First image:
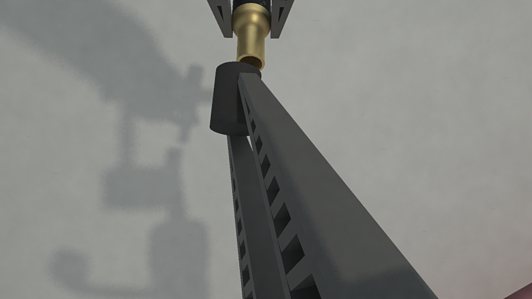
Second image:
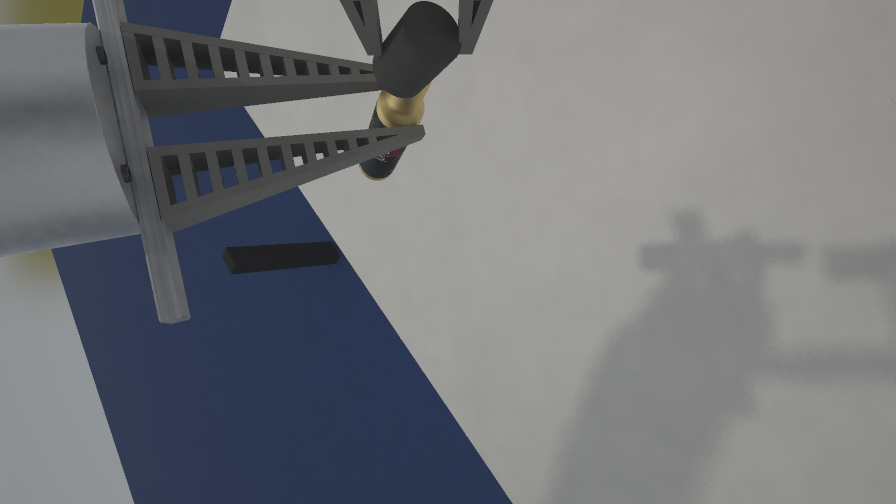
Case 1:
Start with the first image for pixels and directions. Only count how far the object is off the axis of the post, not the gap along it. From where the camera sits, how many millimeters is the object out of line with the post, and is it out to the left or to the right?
4.3 mm, to the left

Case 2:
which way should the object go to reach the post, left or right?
right

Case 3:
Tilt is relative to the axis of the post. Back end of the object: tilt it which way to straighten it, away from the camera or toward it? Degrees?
Toward the camera, 12.9°

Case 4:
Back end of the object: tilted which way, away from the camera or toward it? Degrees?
Away from the camera, 12.9°

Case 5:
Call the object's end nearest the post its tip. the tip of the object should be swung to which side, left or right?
left

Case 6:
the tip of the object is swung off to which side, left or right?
right

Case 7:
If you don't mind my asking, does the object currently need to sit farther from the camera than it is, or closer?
farther

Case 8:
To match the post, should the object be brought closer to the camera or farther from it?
Farther
